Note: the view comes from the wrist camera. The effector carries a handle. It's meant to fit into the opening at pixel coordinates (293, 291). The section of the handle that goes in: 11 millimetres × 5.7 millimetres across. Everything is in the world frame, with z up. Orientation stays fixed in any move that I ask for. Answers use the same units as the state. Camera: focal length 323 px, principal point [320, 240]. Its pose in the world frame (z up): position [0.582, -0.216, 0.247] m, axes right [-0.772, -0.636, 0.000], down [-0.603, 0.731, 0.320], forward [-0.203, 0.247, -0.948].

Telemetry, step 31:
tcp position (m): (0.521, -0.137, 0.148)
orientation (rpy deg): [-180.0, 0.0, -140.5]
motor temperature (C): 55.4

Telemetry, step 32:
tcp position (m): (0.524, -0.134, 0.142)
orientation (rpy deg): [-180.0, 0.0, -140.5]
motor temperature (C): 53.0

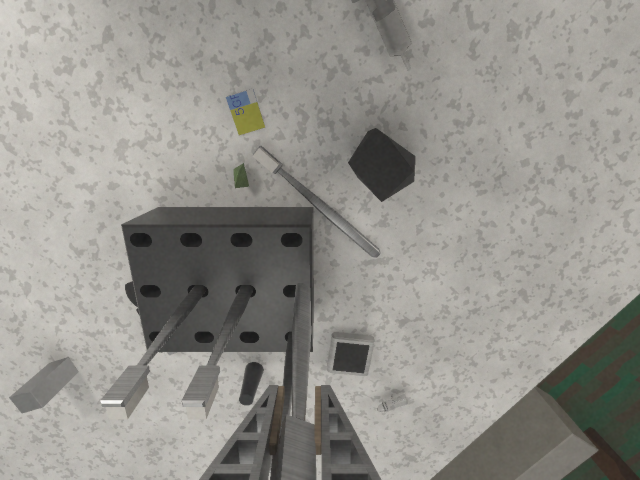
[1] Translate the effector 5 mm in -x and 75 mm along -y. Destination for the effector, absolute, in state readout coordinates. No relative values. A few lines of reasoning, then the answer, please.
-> Now at (0.524, -0.134, 0.142)
Move by (-0.005, -0.075, 0.000)
x: 0.524 - 0.005 = 0.519
y: -0.134 - 0.075 = -0.209
z: 0.142 + 0.000 = 0.142
Answer: (0.519, -0.209, 0.142)
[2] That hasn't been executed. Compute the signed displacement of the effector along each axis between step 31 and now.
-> (0.003, 0.003, -0.006)
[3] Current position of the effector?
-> (0.524, -0.134, 0.142)
